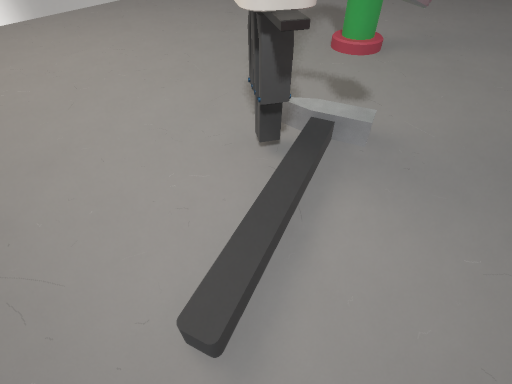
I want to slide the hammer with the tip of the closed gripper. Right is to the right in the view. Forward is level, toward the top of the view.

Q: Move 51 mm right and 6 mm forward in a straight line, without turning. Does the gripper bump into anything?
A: Yes.
